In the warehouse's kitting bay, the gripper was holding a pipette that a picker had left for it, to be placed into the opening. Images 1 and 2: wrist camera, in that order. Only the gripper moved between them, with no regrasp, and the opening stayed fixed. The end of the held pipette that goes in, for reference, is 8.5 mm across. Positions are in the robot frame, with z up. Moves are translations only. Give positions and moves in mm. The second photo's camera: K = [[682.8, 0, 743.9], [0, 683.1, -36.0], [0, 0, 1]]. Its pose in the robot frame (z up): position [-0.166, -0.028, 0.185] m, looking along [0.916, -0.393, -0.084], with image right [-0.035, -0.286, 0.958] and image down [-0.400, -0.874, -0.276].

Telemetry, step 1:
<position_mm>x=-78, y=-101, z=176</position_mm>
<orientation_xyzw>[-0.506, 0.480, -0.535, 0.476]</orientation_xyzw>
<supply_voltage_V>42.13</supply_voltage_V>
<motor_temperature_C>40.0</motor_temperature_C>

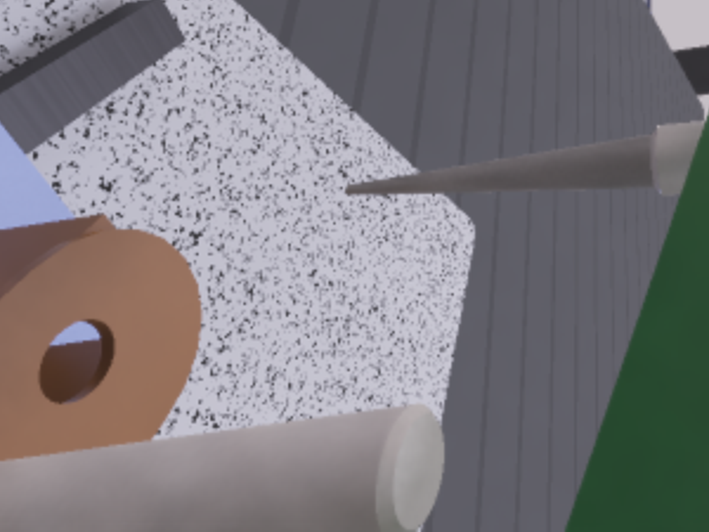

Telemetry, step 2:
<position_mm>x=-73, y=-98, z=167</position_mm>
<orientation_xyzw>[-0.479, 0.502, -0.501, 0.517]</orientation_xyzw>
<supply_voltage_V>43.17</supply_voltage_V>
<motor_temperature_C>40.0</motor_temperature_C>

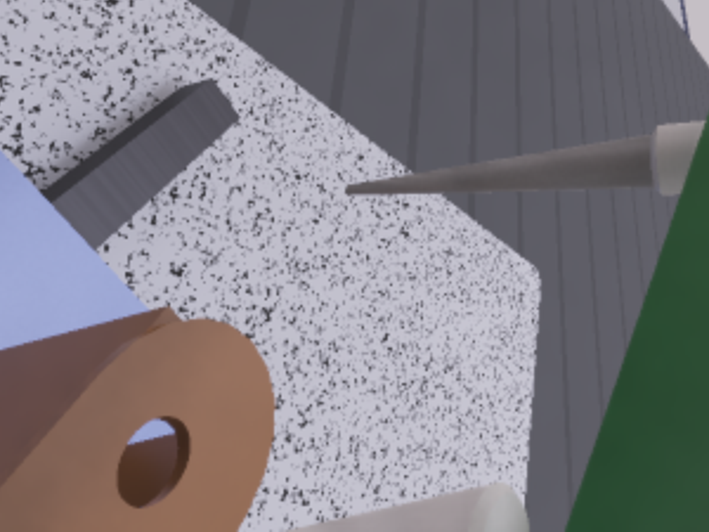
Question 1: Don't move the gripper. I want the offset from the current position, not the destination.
x=0, y=0, z=0
